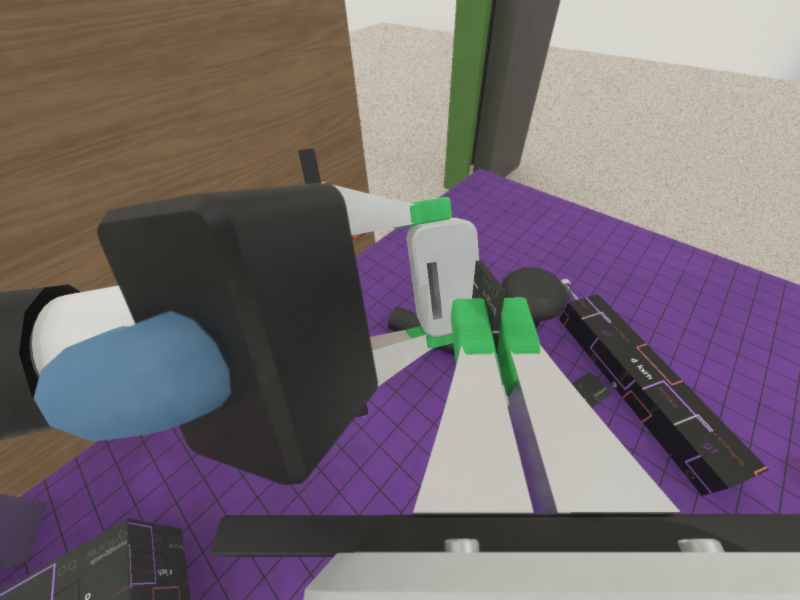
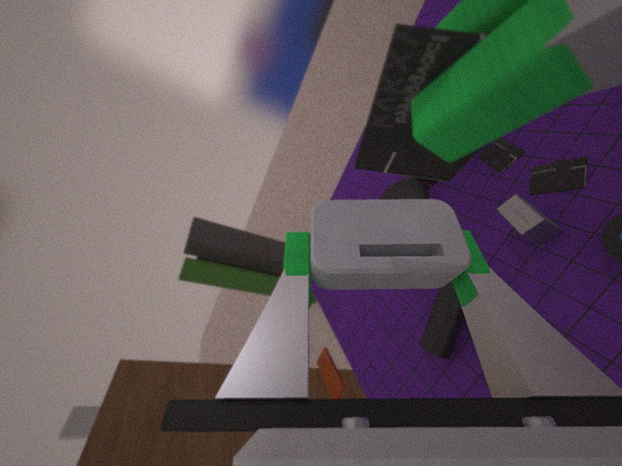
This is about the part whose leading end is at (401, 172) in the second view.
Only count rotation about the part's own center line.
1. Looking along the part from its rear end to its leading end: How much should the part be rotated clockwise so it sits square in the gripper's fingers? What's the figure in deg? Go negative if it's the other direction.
-2.1

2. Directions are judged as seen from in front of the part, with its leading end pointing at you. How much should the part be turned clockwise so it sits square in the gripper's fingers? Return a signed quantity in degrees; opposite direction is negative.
2.1

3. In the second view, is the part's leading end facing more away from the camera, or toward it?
away

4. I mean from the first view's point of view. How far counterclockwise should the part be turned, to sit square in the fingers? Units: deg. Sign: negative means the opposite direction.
2.1
